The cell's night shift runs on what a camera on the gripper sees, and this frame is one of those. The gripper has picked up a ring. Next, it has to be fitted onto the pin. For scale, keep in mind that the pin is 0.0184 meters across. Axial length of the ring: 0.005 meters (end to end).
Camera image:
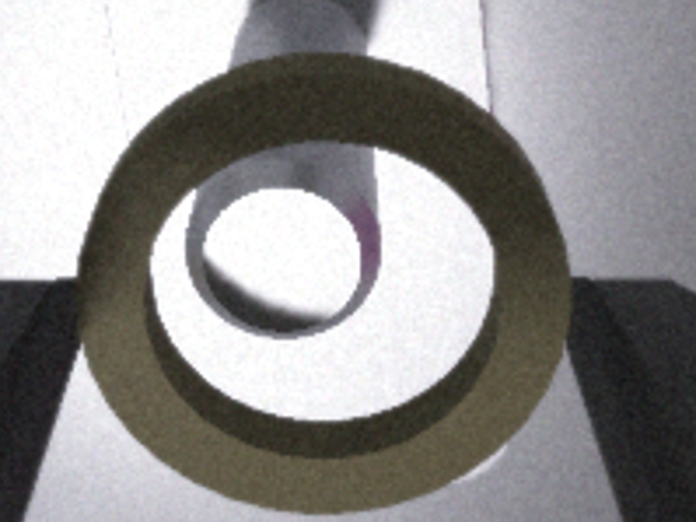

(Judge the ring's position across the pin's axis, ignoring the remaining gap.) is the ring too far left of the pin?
no

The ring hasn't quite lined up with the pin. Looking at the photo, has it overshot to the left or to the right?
It has overshot to the right.

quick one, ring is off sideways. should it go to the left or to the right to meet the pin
to the left

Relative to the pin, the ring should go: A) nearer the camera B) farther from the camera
B
